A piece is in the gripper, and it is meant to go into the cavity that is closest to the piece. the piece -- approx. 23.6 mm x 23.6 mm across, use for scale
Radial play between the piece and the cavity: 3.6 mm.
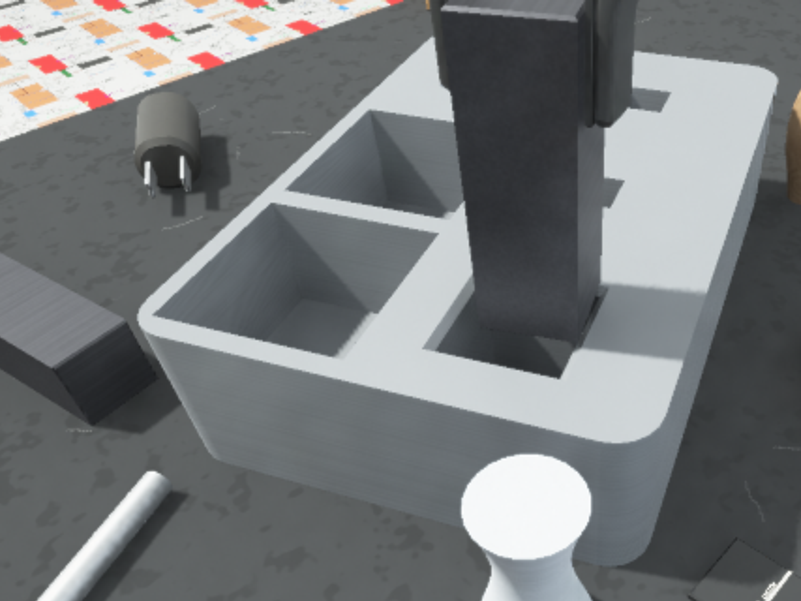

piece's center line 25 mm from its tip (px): (537, 213)

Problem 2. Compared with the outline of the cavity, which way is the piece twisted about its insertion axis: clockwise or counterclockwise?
It's twisted counterclockwise.

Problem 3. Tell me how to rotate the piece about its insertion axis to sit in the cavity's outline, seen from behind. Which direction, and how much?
Clockwise, 4 degrees
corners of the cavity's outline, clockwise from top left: (484, 268), (599, 290), (559, 372), (433, 345)
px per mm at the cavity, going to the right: 4.2
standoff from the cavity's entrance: 1.0 mm
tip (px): (542, 305)

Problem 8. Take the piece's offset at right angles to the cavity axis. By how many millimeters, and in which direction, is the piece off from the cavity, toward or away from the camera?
2.6 mm away from the camera

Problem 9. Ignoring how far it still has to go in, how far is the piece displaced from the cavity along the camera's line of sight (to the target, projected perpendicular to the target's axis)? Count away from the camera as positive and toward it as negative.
+2.6 mm

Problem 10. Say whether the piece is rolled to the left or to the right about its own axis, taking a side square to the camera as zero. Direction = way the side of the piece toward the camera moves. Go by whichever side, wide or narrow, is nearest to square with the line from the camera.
left

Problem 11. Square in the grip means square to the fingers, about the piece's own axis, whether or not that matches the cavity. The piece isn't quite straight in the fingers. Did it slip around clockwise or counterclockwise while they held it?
It slipped around counterclockwise, 13 degrees.
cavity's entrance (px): (519, 316)
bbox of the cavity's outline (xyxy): [433, 268, 599, 372]
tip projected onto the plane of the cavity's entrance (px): (542, 308)
